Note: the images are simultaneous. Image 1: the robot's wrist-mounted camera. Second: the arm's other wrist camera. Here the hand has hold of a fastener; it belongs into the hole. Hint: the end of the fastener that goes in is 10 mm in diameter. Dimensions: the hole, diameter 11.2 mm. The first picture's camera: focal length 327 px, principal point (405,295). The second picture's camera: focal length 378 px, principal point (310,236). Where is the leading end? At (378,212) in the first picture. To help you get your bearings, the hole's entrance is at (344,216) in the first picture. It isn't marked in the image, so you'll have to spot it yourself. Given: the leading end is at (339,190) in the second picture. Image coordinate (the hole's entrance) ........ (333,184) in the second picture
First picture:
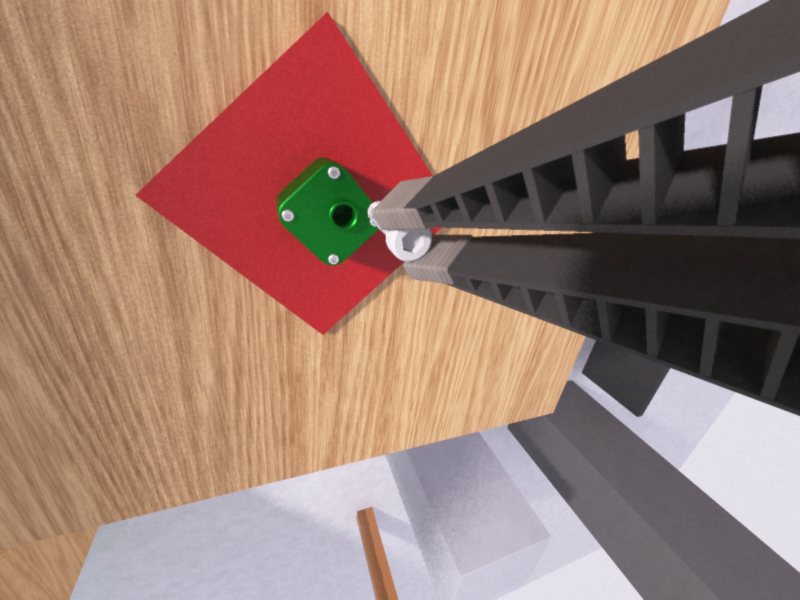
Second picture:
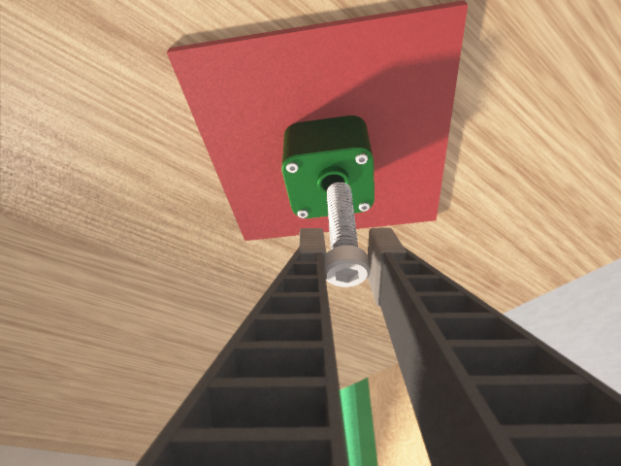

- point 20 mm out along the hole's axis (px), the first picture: (353,227)
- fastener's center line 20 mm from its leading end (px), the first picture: (392,224)
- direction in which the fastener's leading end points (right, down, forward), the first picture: [-0.35, -0.45, 0.82]
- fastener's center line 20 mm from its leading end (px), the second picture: (342,226)
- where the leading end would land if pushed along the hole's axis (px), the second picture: (336,161)
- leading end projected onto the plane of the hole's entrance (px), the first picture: (366,202)
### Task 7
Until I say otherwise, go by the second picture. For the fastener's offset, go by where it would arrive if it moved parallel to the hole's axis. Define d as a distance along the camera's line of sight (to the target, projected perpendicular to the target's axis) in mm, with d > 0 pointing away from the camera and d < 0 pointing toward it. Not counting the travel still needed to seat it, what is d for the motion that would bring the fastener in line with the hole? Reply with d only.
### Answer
13.0
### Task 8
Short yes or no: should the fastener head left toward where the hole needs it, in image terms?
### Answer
Yes
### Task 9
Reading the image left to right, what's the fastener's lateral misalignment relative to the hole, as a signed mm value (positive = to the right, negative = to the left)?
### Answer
+2.1 mm
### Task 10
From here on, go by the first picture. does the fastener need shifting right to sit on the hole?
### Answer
no
